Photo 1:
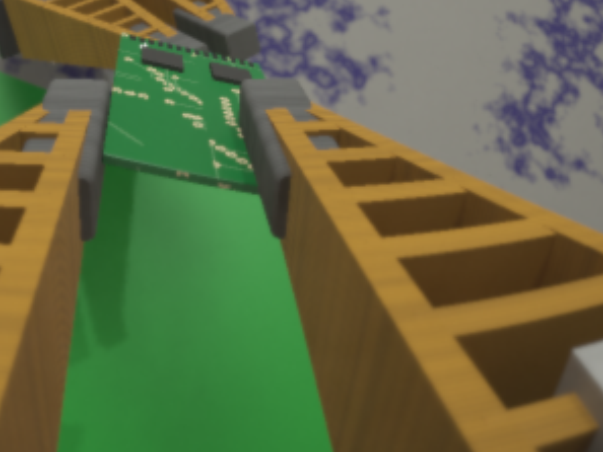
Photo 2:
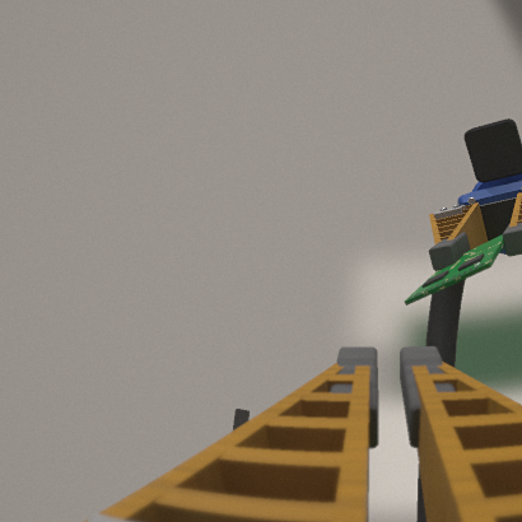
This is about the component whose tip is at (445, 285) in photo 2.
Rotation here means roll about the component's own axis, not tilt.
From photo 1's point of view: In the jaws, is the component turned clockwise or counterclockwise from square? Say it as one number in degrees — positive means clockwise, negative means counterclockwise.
14
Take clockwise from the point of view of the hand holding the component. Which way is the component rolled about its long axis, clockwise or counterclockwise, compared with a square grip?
Clockwise
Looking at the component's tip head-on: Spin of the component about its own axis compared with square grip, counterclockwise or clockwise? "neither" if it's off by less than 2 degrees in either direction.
Counterclockwise
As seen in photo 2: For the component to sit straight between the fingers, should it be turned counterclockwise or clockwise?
Clockwise
